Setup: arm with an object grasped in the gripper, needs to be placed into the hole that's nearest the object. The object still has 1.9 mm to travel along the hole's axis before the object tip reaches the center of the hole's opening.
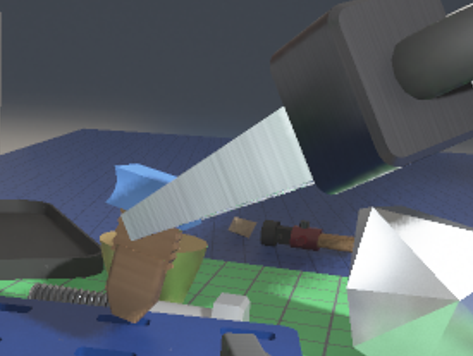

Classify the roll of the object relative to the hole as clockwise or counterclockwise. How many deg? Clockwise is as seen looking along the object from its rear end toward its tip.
14.4° clockwise
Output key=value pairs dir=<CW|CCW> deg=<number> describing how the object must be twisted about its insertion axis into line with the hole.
dir=CCW deg=14.4
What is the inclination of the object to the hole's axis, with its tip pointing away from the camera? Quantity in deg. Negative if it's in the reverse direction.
+2.4
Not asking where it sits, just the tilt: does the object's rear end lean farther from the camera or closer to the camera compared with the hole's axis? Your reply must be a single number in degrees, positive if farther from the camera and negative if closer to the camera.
-2.4
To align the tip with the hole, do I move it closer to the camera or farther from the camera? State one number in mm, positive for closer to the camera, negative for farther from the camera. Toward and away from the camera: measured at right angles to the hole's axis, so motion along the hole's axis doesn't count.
-2
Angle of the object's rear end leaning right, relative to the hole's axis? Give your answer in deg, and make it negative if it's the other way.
+11.5
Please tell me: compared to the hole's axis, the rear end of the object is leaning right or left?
right
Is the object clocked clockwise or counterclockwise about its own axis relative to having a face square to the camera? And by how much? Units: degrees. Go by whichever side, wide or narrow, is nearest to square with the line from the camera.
18.5° clockwise
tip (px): [124, 317]
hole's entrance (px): [123, 320]
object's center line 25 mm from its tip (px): [142, 256]
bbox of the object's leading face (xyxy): [110, 310, 139, 323]
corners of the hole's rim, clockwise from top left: [99, 313], [151, 319], [148, 326], [94, 321]
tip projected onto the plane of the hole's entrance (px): [124, 321]
